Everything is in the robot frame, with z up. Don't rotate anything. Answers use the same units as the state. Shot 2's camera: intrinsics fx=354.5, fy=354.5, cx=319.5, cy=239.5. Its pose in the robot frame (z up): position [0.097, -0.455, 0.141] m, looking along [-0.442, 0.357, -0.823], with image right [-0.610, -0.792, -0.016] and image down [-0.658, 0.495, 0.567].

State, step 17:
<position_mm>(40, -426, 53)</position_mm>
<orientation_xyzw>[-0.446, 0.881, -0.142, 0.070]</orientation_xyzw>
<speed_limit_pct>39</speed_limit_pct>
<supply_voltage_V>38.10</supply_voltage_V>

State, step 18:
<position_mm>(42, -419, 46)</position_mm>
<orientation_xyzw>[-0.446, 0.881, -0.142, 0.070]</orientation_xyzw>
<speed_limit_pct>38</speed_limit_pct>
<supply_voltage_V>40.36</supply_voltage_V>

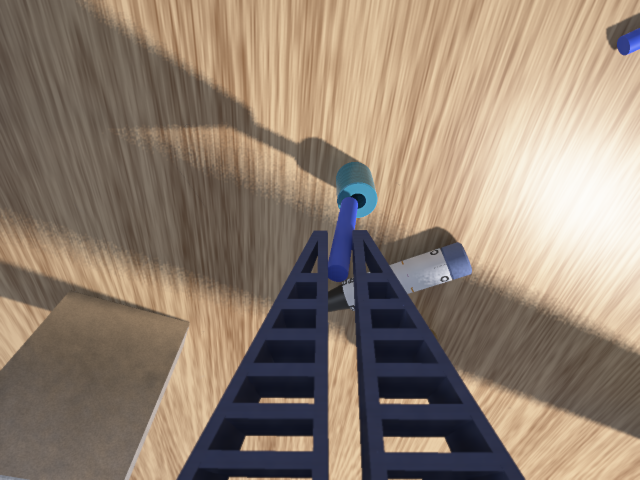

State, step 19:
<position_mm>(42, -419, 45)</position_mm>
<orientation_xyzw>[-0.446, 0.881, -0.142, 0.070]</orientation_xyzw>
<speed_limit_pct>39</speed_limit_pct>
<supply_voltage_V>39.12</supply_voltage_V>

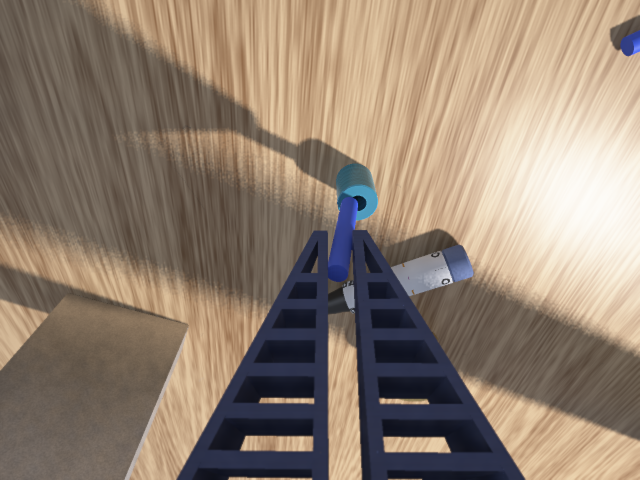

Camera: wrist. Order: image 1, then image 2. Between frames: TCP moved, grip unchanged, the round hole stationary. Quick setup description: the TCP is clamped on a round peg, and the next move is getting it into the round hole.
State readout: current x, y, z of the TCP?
(42, -419, 45)
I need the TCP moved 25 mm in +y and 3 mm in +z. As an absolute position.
(42, -394, 48)
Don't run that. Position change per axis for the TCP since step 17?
(2, 7, -8)
